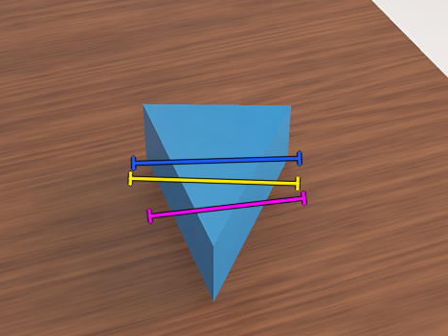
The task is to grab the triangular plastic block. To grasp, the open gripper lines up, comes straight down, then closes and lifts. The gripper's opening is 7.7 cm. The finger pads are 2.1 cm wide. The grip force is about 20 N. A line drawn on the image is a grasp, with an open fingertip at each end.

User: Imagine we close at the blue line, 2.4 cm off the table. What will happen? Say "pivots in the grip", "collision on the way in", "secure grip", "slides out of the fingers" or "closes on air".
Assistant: secure grip
